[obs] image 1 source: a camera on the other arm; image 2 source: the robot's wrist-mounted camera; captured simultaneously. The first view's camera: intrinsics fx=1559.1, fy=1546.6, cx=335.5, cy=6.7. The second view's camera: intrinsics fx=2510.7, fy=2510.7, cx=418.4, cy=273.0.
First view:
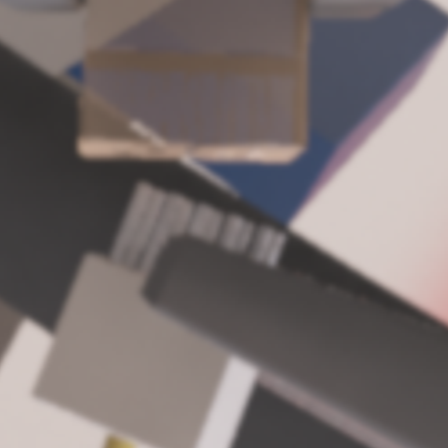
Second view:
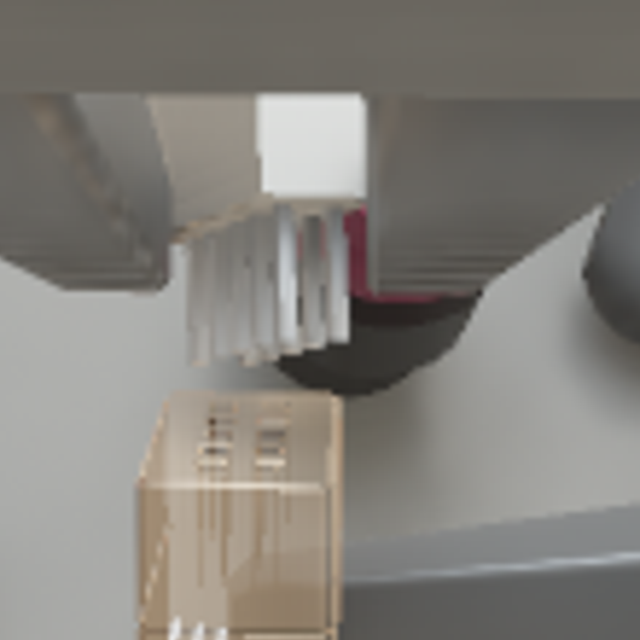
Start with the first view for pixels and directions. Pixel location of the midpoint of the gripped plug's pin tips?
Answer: (211, 209)
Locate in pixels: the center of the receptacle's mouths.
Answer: (190, 152)
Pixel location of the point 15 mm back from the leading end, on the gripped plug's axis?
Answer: (157, 349)
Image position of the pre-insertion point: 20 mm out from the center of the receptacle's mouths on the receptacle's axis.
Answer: (184, 348)
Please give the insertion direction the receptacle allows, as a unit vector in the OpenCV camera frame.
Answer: [0.01, -0.98, 0.21]
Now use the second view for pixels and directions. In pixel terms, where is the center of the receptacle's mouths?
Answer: (244, 434)
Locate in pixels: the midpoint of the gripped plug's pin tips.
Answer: (266, 353)
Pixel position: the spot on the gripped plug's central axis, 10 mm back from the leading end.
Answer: (260, 199)
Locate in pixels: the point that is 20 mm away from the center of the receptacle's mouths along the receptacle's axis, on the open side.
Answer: (243, 130)
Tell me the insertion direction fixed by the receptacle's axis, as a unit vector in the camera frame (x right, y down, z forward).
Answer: [-0.01, 0.98, 0.20]
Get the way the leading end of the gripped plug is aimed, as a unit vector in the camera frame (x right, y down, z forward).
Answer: [0.05, 0.99, -0.13]
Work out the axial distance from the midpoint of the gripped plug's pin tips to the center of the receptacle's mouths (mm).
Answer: 6 mm
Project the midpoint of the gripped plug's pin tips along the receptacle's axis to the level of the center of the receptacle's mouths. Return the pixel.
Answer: (266, 443)
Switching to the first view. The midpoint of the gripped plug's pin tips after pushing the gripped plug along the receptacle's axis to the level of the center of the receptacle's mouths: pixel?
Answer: (213, 151)
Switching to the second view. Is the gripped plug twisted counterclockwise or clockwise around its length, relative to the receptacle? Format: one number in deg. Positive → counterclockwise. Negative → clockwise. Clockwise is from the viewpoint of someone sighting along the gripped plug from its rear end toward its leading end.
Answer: 27
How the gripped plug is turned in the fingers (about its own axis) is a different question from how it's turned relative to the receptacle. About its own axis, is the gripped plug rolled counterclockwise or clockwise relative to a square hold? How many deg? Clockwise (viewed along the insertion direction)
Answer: counterclockwise, 26°
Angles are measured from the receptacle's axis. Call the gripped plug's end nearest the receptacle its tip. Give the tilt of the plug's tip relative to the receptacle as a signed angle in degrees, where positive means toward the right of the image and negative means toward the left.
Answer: +2°
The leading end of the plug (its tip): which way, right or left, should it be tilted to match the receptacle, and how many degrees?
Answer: Left, 2°
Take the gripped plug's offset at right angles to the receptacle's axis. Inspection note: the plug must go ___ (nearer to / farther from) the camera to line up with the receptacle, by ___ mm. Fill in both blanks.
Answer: Farther from, 2 mm
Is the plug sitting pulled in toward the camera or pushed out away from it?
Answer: Pulled in toward the camera, 2 mm.
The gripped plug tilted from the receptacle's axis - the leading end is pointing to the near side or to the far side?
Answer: near side
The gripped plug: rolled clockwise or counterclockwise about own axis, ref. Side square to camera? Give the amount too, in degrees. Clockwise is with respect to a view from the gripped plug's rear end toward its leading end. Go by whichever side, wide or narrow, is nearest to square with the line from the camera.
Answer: counterclockwise, 24°
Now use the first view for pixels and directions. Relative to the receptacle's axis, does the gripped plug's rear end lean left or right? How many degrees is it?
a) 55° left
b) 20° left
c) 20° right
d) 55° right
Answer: b
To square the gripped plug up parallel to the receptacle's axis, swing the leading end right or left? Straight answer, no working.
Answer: left
